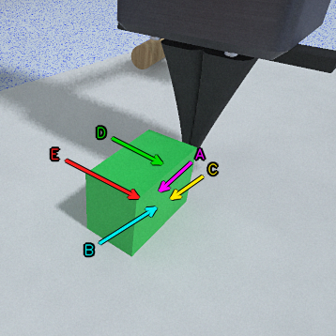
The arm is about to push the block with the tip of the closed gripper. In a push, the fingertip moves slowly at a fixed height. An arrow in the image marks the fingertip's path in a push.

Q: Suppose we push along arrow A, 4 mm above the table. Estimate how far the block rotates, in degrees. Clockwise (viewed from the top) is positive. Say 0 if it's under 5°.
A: 0
